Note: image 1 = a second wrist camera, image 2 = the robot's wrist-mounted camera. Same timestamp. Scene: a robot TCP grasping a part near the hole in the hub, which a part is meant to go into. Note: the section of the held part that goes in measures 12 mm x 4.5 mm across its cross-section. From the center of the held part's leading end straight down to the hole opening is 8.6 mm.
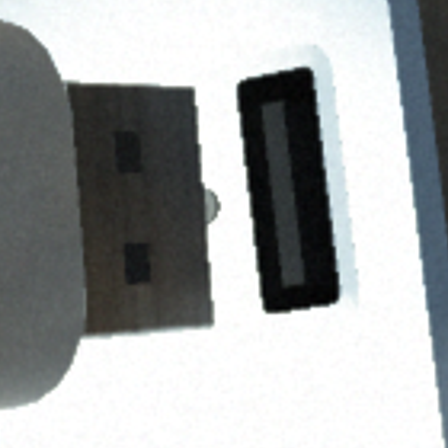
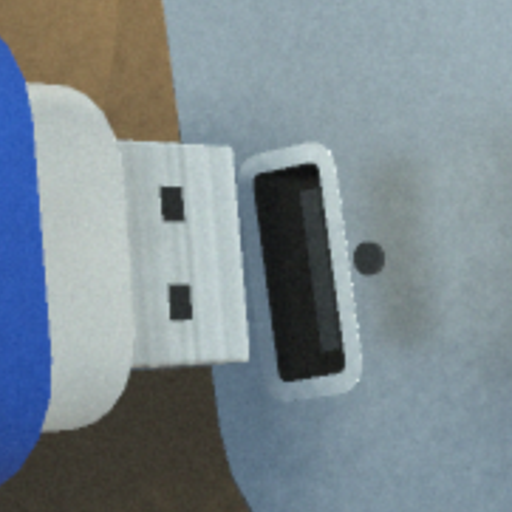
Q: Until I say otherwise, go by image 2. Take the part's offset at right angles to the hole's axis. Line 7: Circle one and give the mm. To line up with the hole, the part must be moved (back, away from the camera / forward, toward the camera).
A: Back, away from the camera, 0.8 mm
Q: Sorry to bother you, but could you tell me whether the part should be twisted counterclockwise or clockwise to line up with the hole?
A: Counterclockwise
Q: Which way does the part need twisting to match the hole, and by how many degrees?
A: Counterclockwise, 3°
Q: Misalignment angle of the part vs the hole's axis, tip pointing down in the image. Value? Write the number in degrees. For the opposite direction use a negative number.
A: 1
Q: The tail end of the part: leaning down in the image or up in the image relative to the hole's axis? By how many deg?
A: 1 degree up
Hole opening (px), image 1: (287, 191)
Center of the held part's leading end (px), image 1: (172, 210)
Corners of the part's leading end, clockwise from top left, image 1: (127, 94), (199, 84), (219, 328), (146, 335)
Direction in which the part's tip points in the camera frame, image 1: [0.44, 0.00, 0.90]
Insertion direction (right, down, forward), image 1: [0.42, 0.02, 0.91]
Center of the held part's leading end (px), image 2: (211, 257)
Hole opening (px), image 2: (299, 272)
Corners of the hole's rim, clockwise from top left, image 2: (251, 175), (318, 160), (347, 372), (280, 383)
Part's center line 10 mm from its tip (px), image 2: (88, 257)
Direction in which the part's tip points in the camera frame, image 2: [0.44, 0.00, 0.90]
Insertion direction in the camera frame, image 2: [0.46, -0.01, 0.89]
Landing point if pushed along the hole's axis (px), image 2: (308, 254)
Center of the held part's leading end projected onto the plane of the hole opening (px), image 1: (276, 211)
